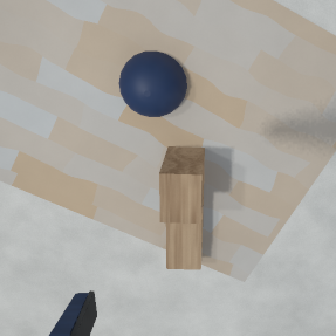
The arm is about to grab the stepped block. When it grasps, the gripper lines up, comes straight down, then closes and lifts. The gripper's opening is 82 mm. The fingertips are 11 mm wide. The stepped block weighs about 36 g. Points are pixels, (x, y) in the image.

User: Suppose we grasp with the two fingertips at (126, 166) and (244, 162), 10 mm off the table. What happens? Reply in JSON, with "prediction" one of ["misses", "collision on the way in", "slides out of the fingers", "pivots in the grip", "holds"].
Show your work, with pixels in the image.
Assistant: Way in: clear.
The fingers overlap it by 29 mm from their tips.
Width at the pads: 26 mm
Once gripped, the pads press on it head-on.
Weight: about 36 g
Center of mass: (184, 203), 28 mm horizontally from the middle of where it's gripped
The pads can hold that.
Answer: {"prediction": "holds"}
